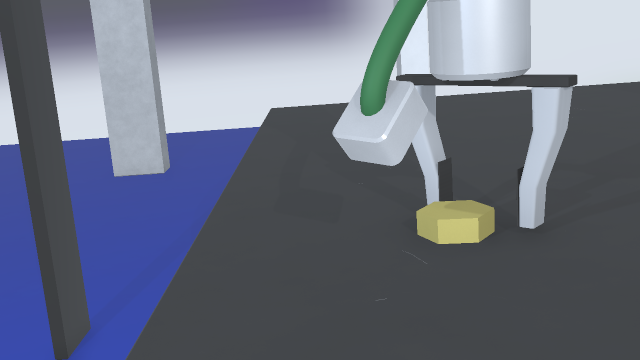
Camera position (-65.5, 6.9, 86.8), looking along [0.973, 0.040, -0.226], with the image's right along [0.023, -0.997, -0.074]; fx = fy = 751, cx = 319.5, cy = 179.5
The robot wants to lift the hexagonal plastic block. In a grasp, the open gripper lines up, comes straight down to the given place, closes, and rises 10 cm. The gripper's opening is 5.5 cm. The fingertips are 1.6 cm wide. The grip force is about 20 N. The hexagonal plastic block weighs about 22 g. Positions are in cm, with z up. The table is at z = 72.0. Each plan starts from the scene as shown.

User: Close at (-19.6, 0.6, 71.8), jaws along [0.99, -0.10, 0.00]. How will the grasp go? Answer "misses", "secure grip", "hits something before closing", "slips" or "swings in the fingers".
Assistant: hits something before closing

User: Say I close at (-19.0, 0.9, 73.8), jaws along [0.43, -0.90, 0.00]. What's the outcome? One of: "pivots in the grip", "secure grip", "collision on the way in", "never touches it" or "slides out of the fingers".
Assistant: never touches it

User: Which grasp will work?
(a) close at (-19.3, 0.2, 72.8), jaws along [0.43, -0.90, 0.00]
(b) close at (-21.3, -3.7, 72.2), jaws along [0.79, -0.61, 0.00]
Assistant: (a)

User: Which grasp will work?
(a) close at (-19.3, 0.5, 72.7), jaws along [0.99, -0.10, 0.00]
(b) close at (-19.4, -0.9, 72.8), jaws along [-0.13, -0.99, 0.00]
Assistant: (a)

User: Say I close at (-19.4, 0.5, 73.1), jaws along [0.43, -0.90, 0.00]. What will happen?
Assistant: It's held firmly, and lifts cleanly.
